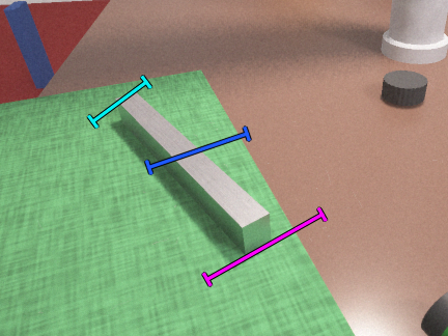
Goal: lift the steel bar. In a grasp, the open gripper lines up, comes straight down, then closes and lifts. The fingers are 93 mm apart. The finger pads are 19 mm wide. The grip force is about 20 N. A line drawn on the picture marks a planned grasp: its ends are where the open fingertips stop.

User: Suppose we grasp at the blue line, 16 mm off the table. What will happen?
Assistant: It's held firmly, and lifts cleanly.
